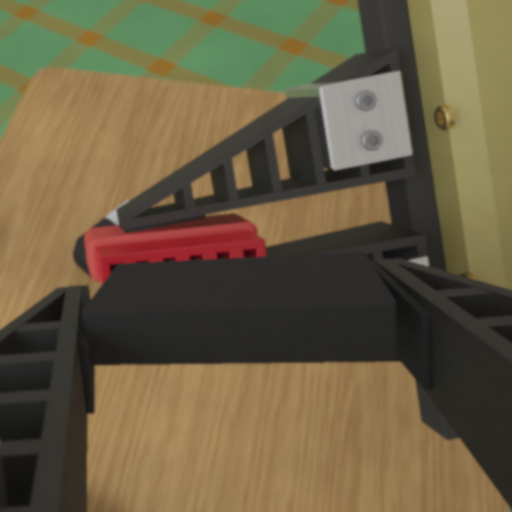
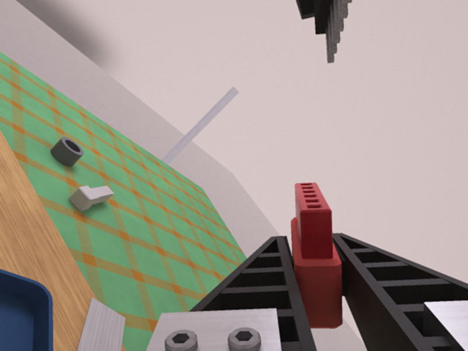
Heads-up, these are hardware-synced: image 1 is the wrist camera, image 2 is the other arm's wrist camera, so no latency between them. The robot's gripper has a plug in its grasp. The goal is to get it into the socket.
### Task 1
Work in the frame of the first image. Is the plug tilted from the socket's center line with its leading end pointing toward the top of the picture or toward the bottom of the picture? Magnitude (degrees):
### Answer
1° up
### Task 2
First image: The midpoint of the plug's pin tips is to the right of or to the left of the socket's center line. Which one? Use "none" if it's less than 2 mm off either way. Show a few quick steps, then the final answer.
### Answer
Leading end at (239, 264), socket at (183, 263)
Gap along the axis ≈ 34.1 mm
Pushed straight in, it lands at (192, 226)
Its miss has a component of 7.9 px to the right
Scale that way ≈ 5.31 px/mm
Offset = 7.9 / 5.31 = 1.5 mm
=> none
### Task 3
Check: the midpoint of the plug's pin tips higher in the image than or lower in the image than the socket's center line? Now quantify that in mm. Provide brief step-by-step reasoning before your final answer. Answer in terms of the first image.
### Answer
Leading end at (239, 264), socket at (183, 263)
Gap along the axis ≈ 34.1 mm
Pushed straight in, it lands at (192, 226)
Its miss has a component of 37.1 px toward the top of the picture
Scale that way ≈ 5.26 px/mm
Offset = 37.1 / 5.26 = 7.1 mm
=> 7.1 mm higher
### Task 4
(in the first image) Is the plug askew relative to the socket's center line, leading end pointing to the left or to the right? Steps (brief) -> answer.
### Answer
Leading end at (239, 264)
30 mm back along its center line: (233, 329)
If it were straight, that would be at (313, 326)
The difference has a component of 77.0 px to the left
At about 9.51 px/mm, that's 77.0 / 9.51 = 8.1 mm
Its tail end leans asin(8.1 / 30) = 16° that way, so its leading end points to the right
=> right
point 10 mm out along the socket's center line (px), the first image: (194, 275)
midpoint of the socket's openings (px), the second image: (309, 193)
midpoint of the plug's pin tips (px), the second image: (338, 36)
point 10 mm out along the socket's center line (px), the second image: (308, 150)
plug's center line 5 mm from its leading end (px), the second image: (336, 13)
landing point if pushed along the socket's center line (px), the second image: (341, 194)
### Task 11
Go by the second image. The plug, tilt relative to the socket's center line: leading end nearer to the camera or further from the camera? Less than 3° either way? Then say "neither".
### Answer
nearer
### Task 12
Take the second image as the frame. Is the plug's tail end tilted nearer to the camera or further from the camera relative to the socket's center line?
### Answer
further
